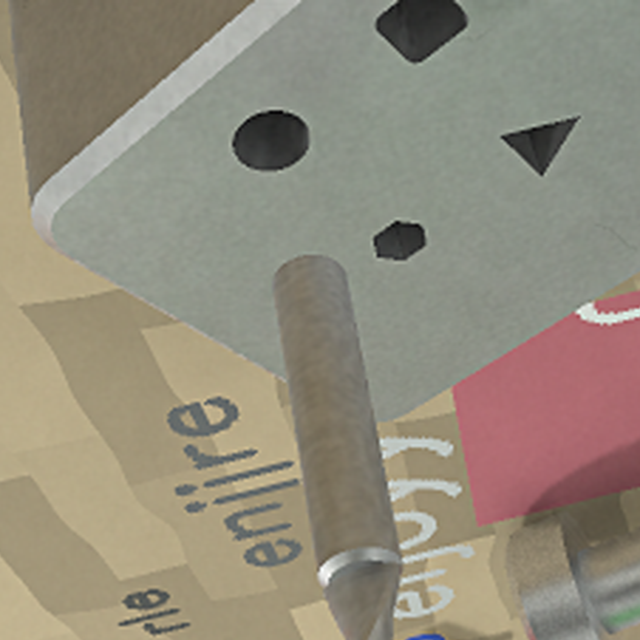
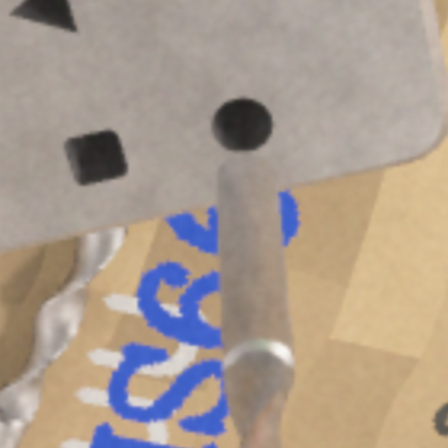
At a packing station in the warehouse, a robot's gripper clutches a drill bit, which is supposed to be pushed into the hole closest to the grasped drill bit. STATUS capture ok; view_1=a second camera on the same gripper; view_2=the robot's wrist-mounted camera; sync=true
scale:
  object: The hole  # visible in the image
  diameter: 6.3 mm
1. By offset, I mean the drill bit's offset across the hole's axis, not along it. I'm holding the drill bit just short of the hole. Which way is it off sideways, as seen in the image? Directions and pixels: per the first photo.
Right.
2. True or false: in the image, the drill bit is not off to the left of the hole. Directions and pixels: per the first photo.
True
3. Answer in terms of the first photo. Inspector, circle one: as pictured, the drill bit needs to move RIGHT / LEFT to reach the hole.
Left
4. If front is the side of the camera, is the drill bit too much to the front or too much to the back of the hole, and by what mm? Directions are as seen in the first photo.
Too much to the back, 1.2 mm.
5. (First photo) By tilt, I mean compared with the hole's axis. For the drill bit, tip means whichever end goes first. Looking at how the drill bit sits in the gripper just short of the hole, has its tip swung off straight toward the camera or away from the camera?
Its tip has swung 5.1° away from the camera.
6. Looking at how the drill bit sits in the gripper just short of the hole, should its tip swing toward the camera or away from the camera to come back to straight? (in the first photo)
Its tip should swing 5.1° toward the camera.
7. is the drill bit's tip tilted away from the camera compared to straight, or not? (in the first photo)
yes
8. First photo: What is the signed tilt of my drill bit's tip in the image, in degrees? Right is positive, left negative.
1.5°
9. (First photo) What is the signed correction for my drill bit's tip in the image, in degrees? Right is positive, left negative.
-1.5°
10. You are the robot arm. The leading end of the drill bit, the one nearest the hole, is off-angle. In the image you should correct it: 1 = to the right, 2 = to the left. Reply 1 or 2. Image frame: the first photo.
2
